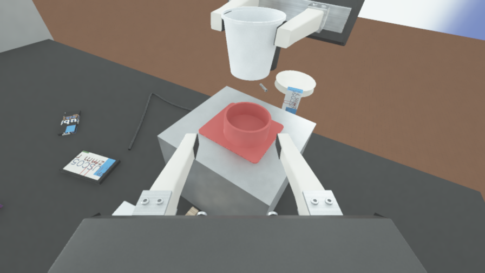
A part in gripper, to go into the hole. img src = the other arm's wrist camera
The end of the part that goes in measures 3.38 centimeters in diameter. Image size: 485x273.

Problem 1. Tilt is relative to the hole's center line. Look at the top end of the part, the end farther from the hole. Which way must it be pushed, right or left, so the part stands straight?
Right
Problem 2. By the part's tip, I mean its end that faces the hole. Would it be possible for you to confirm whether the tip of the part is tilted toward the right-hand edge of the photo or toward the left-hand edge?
It is tilted toward the right-hand edge.
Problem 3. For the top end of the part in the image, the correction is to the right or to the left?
right
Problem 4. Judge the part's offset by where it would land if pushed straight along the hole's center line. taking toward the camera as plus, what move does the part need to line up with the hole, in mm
-7.1 mm
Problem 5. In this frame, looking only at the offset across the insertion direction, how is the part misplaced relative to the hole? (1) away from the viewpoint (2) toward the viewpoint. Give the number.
2
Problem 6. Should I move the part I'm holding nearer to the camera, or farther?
I should move it farther.
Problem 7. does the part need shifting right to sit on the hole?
yes
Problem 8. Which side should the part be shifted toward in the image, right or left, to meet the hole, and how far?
Right, 3.5 mm
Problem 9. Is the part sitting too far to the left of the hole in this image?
Yes
